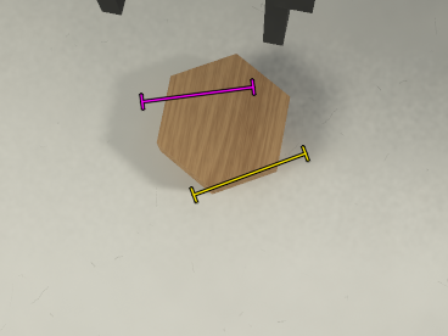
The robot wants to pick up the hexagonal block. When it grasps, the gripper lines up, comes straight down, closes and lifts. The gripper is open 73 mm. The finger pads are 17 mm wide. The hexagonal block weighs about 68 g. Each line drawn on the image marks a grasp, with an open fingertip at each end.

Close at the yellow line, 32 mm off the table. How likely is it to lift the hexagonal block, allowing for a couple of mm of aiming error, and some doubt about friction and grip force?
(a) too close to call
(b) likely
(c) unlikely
c
